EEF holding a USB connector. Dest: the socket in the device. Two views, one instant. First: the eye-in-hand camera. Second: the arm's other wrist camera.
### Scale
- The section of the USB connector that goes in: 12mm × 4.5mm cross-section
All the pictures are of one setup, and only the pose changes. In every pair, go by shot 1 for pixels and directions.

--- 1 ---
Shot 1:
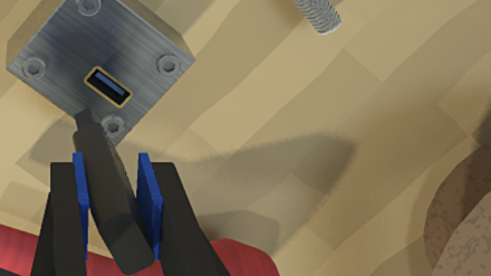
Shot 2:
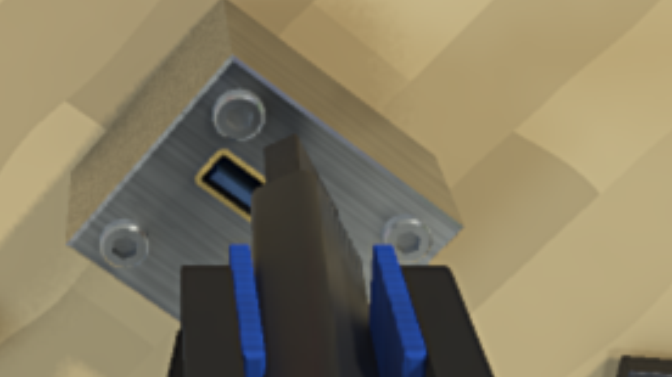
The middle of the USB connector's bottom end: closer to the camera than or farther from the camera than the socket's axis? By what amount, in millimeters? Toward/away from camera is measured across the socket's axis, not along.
5.9 mm farther
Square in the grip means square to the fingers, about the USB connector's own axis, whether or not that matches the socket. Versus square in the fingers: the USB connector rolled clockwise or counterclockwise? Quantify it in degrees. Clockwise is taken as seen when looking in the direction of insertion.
27.9° counterclockwise
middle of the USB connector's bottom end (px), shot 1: (91, 129)
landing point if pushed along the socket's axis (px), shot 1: (87, 111)

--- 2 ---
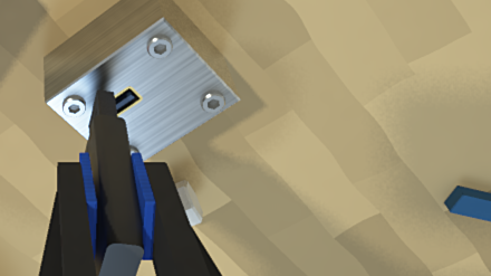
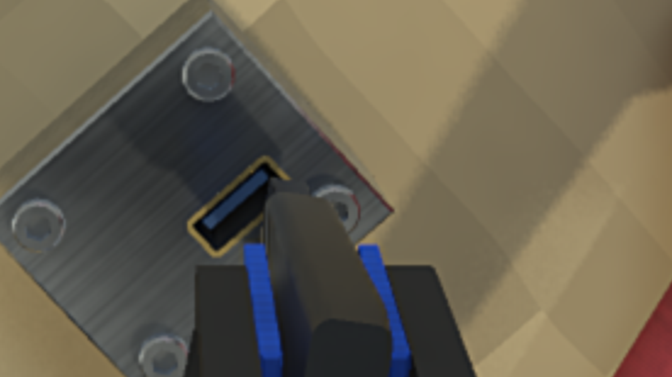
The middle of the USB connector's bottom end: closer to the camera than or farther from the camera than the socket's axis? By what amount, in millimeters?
2.4 mm closer
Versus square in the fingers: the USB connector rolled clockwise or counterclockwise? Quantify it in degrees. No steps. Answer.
8.6° clockwise
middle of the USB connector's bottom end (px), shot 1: (100, 108)
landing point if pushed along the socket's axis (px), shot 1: (99, 100)

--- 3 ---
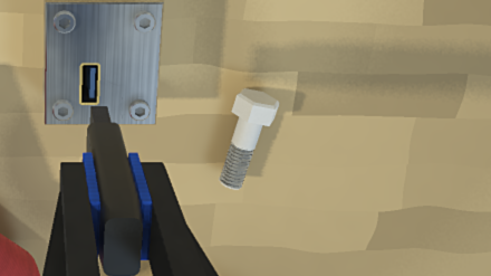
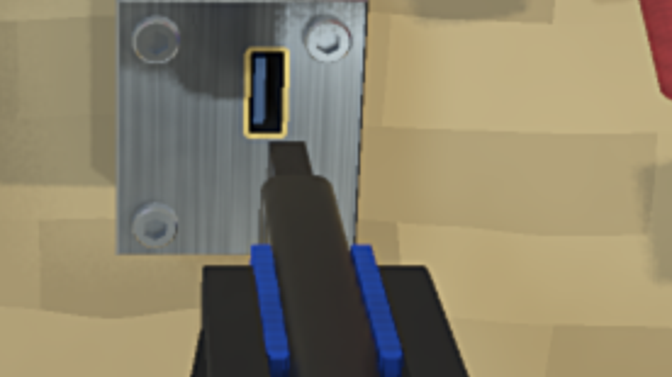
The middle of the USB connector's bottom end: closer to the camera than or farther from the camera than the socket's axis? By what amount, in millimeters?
0.0 mm
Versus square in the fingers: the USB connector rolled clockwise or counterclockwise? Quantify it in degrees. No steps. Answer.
0.0°
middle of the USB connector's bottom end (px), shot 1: (98, 126)
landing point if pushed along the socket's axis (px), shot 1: (89, 84)
